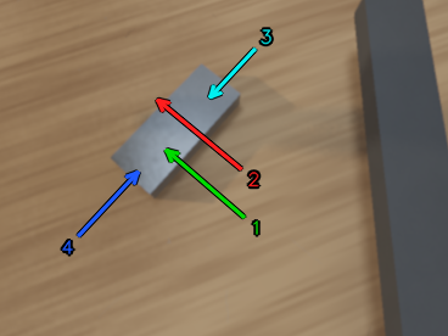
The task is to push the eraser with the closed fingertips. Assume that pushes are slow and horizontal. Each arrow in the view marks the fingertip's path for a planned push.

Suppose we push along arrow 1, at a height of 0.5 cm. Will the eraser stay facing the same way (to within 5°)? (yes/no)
no
